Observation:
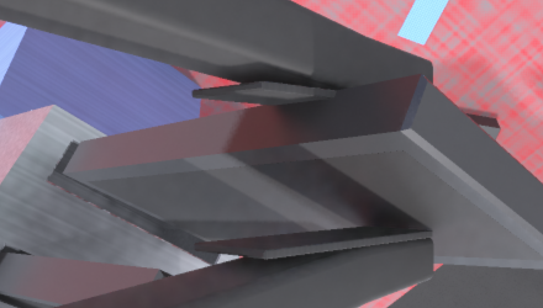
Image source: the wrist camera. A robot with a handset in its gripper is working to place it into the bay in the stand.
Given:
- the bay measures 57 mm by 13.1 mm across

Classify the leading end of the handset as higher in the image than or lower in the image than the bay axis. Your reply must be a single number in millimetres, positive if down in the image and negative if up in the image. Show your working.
Tip at (159, 201), bay at (149, 208)
Gap along the axis ≈ 10.7 mm
Pushed straight in, it lands at (143, 201)
Its miss has a component of 6.6 px up in the image
Scale that way ≈ 3.19 px/mm
Offset = 6.6 / 3.19 = 2.1 mm
Final answer: -2.1
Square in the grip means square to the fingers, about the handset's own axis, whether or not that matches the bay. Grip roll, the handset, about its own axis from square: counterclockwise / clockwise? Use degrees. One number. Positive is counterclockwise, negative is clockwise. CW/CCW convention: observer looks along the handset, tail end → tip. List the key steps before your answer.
Across its tip, its midline runs from (153, 213) to (165, 189)
Square in the fingers, that would run from (160, 215) to (159, 187)
So it's rolled about 29° clockwise
Final answer: -29
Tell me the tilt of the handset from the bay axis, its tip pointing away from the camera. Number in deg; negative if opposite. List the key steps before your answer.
If it were straight, the handset would be seen about 25° from end-on
It's seen about 25° from end-on
Its tail end leans 25 - 25 = 0°
Final answer: 0
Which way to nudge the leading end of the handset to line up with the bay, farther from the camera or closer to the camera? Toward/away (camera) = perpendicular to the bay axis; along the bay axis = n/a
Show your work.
Tip at (159, 201), bay at (149, 208)
Gap along the axis ≈ 10.7 mm
Pushed straight in, it lands at (143, 201)
Its miss has a component of 5.9 px closer to the camera
Scale that way ≈ 3.26 px/mm
Offset = 5.9 / 3.26 = 1.8 mm
Final answer: Farther
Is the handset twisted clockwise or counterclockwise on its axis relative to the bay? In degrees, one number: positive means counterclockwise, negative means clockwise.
2
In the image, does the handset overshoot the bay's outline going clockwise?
No.
